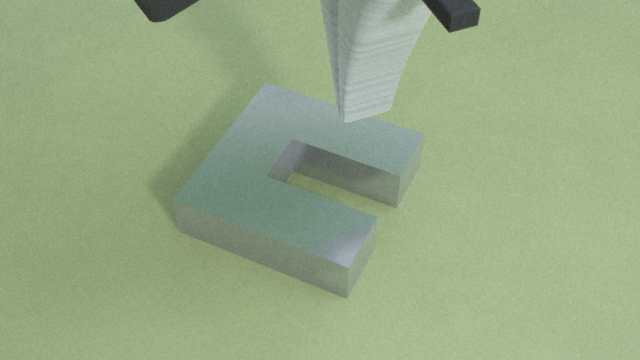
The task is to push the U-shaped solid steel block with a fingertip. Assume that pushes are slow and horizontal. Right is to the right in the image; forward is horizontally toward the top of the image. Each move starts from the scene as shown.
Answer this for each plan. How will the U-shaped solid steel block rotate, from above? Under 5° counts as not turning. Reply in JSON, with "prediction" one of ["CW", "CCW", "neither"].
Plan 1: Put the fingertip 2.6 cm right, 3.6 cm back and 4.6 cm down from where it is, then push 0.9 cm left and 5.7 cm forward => {"prediction": "CCW"}
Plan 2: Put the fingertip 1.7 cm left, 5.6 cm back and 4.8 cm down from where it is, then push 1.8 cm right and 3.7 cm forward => {"prediction": "CCW"}
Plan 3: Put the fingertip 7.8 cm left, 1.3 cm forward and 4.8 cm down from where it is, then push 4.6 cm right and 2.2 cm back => {"prediction": "CCW"}
